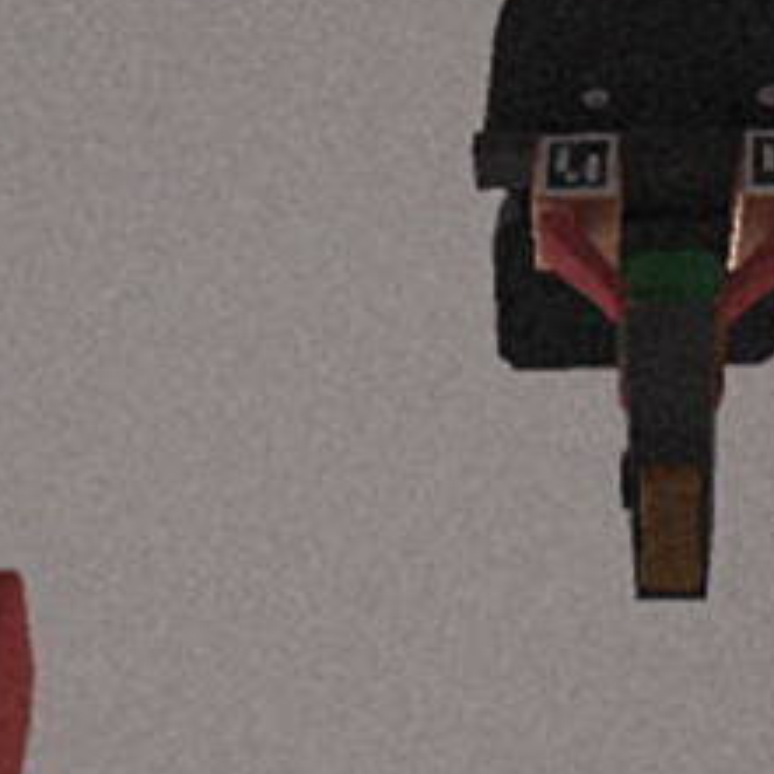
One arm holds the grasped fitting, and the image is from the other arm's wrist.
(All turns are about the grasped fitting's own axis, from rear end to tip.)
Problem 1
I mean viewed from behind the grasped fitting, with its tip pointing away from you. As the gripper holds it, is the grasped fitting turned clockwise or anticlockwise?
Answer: clockwise
